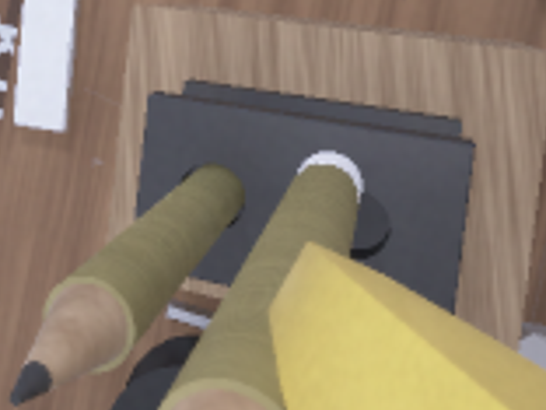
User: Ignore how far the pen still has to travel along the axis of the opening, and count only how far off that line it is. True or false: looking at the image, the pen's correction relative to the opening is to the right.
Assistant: True
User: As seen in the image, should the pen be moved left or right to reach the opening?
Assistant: Right
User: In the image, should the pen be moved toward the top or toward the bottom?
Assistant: Bottom
